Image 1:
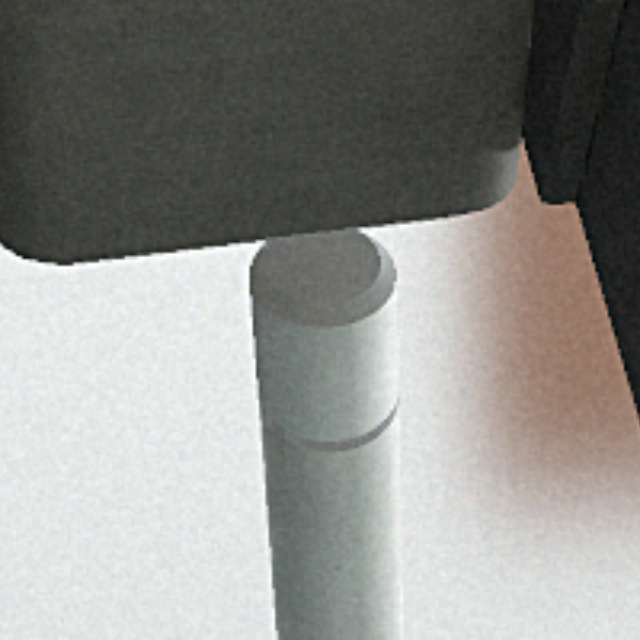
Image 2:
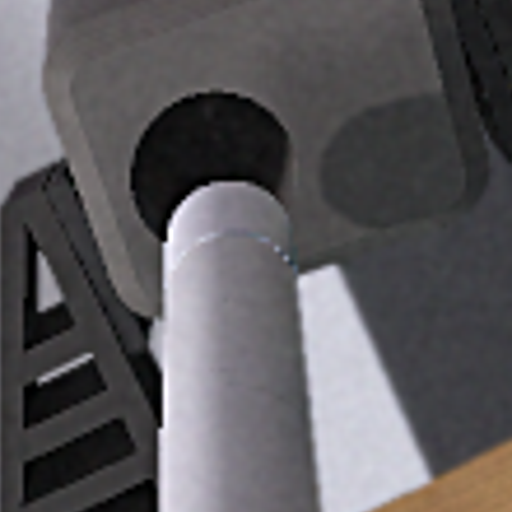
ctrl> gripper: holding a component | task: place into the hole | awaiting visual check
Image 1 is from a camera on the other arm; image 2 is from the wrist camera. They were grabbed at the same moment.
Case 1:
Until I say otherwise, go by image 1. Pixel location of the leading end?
(321, 261)
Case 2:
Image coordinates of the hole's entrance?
(316, 139)
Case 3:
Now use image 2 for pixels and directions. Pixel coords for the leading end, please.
(229, 239)
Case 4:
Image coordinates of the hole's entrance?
(214, 177)
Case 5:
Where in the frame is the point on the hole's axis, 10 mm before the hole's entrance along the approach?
(220, 217)
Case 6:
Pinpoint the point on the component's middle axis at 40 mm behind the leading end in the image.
(239, 478)
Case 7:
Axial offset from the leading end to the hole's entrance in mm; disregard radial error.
8.2 mm
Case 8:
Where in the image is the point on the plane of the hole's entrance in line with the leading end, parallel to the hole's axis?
(224, 205)
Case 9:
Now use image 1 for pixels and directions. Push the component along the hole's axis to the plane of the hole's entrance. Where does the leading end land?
(324, 163)
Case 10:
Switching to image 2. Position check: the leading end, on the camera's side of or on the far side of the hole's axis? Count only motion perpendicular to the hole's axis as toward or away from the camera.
Far side
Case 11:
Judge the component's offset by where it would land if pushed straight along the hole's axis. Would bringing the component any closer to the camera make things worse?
No
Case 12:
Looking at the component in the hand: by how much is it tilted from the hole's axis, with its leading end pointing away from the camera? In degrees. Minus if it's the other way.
-2
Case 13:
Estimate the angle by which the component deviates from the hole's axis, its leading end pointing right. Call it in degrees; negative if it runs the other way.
2
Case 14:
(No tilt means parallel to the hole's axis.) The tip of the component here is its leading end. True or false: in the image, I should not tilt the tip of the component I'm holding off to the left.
False
